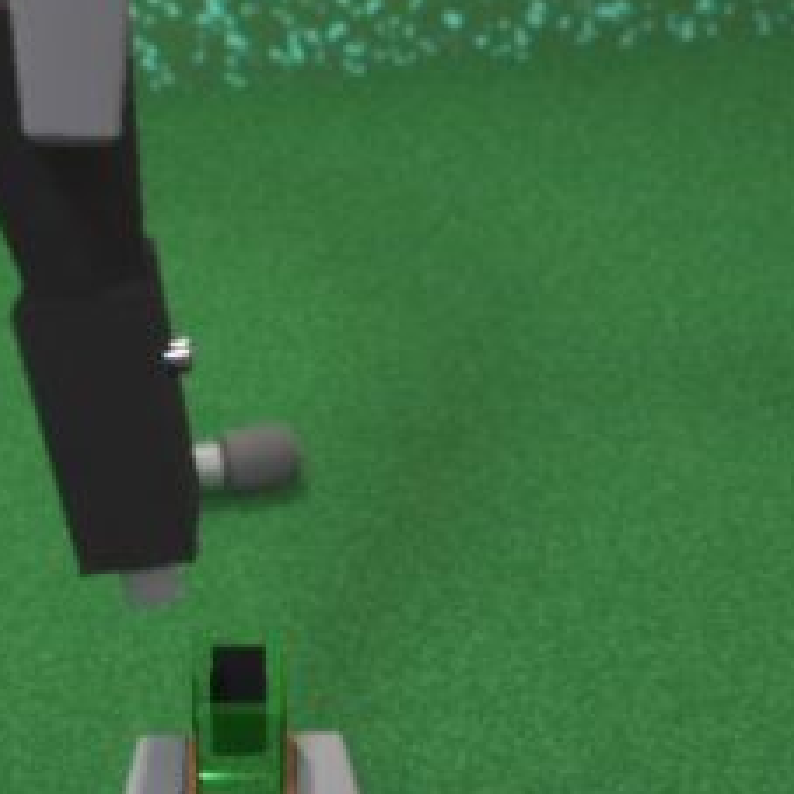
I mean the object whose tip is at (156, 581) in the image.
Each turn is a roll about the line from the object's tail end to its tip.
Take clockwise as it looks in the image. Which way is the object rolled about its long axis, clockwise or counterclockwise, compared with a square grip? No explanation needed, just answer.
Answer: Clockwise
